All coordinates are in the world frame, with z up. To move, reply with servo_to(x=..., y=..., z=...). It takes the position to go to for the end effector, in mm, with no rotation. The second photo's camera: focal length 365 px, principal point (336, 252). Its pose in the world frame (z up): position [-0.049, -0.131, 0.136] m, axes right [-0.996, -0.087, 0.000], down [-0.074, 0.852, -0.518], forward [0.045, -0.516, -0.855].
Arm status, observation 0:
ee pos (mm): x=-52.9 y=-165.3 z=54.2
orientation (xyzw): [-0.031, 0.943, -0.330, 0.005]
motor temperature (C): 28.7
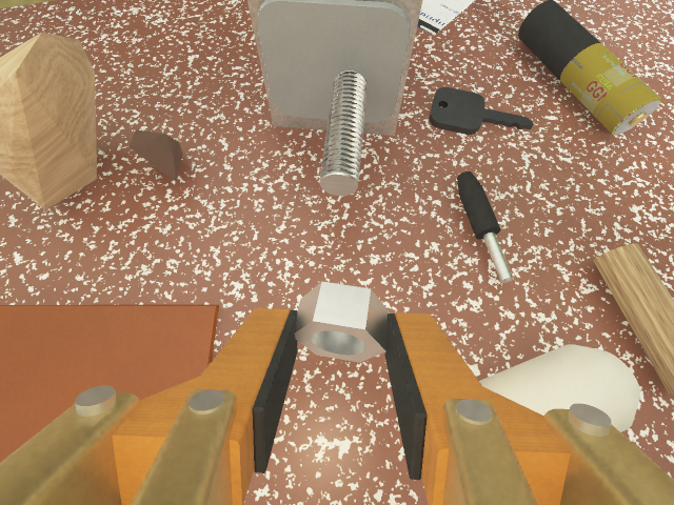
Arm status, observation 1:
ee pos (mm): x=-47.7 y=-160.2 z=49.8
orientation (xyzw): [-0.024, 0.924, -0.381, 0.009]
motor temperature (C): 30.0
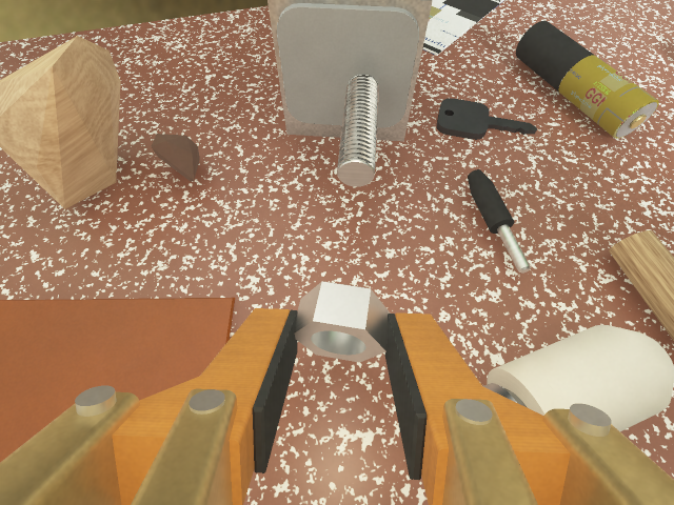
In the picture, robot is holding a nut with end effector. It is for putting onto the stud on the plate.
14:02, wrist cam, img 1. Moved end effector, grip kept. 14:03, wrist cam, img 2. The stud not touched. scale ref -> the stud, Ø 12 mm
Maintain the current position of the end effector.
servo_to(x=-47.7, y=-160.2, z=49.8)

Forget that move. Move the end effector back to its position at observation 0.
servo_to(x=-52.9, y=-165.3, z=54.2)
